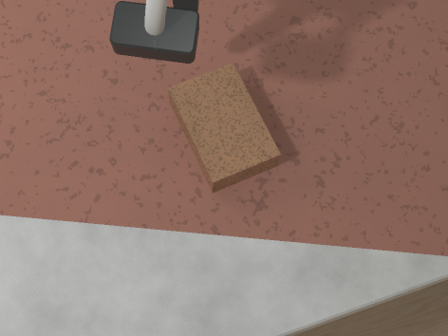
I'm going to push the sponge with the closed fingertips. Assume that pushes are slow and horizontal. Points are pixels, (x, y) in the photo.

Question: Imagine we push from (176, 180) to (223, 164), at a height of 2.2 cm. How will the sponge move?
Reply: It slides, and turns counterclockwise by about 20° (seen from above).
